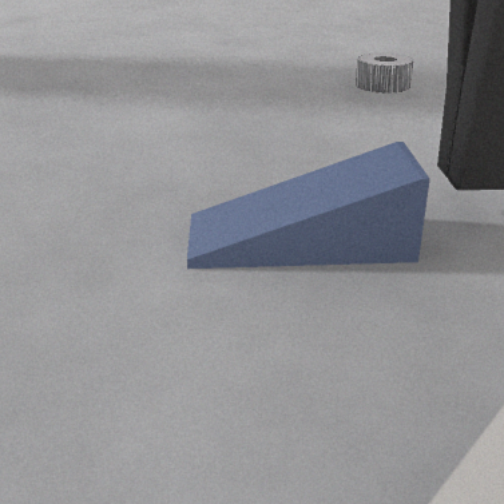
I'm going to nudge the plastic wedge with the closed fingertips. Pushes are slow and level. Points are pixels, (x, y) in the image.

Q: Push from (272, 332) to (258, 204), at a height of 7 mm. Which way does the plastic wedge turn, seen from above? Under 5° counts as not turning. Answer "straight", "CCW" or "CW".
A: CW
